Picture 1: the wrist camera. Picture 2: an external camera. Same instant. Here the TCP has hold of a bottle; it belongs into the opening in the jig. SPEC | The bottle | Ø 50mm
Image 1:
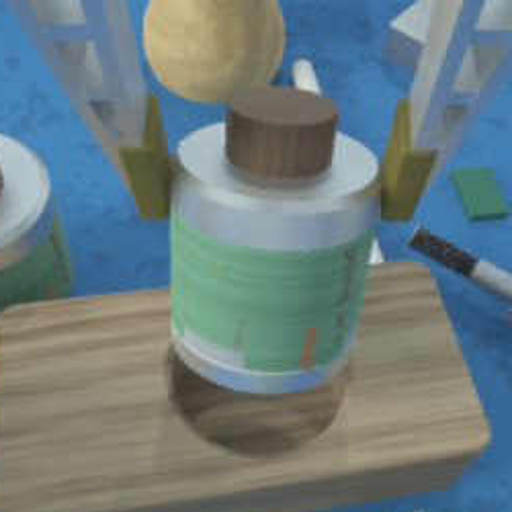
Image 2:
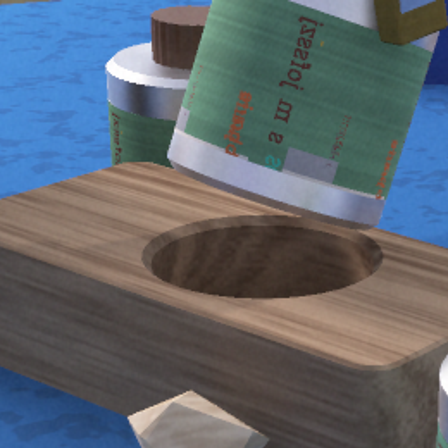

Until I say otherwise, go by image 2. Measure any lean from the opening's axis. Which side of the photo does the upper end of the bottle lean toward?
The right.
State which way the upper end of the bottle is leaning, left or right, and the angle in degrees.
Right, 18 degrees
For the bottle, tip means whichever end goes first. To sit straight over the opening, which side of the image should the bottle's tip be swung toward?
Right
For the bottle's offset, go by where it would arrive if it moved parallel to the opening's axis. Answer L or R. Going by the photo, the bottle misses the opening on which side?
R
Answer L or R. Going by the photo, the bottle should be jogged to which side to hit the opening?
L
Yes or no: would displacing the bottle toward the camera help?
Yes
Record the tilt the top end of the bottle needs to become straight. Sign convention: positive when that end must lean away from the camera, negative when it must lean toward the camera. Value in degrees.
-13°
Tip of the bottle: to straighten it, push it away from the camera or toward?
Away
